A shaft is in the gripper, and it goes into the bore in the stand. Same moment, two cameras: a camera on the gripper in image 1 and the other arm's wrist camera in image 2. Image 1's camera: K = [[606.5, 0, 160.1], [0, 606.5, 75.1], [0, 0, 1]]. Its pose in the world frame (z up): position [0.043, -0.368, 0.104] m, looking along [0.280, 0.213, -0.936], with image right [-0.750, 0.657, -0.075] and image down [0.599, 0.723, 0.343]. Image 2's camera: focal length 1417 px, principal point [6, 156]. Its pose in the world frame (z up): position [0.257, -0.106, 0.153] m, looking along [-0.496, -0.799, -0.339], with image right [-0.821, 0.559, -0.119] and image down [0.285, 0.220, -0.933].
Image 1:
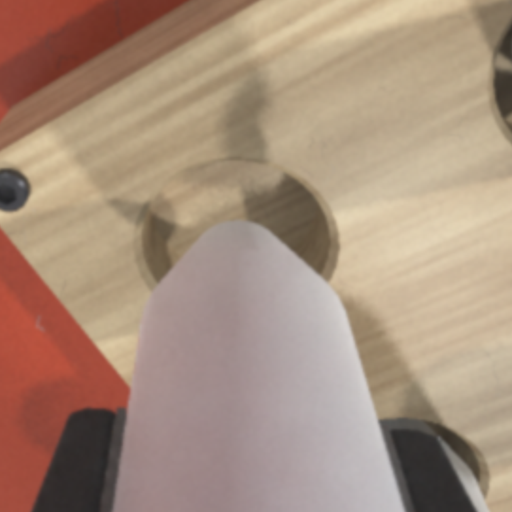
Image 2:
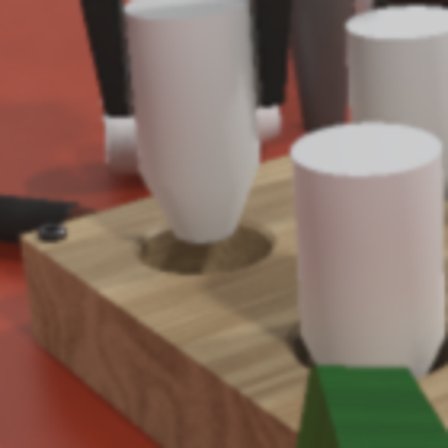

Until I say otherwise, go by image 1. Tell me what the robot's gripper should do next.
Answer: It's lined up and straight, so push it straight in.
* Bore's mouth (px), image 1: [234, 248]
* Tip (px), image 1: [237, 258]
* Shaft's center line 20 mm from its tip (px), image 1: [245, 368]
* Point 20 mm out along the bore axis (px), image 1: [241, 350]
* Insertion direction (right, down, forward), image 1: [0.07, -0.34, 0.94]
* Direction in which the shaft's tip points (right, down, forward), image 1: [0.08, -0.34, 0.94]
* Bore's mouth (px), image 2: [204, 244]
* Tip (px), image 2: [204, 230]
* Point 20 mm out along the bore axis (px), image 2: [197, 158]
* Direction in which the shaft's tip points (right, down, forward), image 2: [0.12, 0.93, 0.34]
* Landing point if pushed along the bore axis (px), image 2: [205, 243]
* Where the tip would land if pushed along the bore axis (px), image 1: [236, 245]
